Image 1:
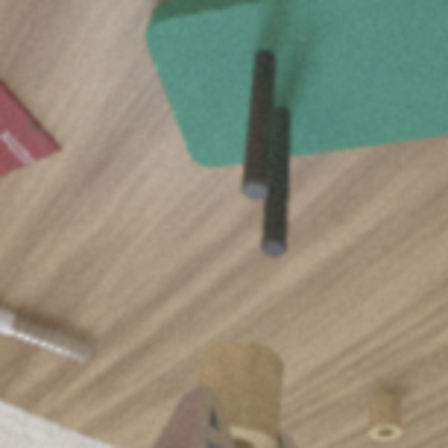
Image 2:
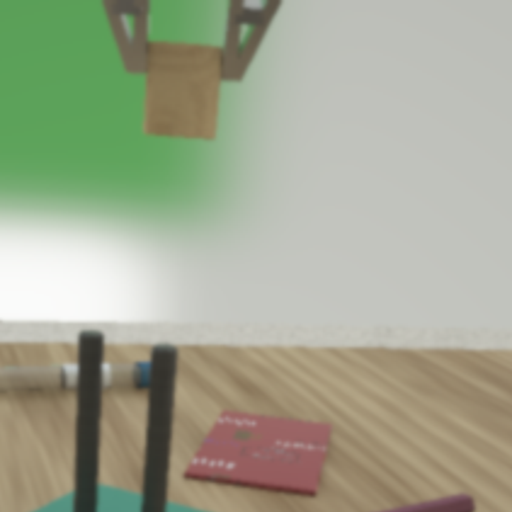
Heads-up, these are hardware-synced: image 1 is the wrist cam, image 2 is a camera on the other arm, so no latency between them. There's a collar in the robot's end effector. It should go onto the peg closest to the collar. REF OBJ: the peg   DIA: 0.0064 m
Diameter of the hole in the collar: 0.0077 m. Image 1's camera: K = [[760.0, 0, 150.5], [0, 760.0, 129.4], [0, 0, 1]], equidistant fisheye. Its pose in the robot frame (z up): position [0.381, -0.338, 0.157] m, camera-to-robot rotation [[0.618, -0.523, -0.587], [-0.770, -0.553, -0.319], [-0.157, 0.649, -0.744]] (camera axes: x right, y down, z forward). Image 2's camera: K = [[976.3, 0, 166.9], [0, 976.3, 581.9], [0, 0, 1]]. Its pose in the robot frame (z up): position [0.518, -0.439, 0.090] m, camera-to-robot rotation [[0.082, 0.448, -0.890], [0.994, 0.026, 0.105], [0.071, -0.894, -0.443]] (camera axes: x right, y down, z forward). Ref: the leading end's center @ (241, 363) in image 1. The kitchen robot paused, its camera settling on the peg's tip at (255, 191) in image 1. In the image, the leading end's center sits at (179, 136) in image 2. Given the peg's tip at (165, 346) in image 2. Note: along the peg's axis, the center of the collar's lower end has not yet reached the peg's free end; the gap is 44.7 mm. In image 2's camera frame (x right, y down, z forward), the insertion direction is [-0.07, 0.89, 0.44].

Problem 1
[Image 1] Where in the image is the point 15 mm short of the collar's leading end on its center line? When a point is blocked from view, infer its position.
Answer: (233, 435)

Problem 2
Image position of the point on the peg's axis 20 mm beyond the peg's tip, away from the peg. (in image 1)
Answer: (248, 261)

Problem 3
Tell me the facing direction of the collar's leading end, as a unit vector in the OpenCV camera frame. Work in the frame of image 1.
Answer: [0.16, -0.65, 0.74]

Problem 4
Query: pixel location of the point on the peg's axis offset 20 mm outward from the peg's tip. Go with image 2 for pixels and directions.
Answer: (171, 256)

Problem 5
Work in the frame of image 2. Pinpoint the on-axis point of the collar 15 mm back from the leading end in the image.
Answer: (184, 56)

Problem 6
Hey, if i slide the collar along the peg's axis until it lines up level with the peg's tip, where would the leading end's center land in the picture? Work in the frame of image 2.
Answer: (164, 346)

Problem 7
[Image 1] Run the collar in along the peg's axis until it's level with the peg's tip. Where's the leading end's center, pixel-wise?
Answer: (257, 190)

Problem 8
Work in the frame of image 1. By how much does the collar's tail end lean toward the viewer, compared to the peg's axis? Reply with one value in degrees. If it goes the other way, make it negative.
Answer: -0.4

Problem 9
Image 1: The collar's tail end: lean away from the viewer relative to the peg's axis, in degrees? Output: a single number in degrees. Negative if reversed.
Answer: 0.4

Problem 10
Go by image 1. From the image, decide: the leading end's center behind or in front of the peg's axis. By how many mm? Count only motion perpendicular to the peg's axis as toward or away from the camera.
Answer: In front, 0.4 mm
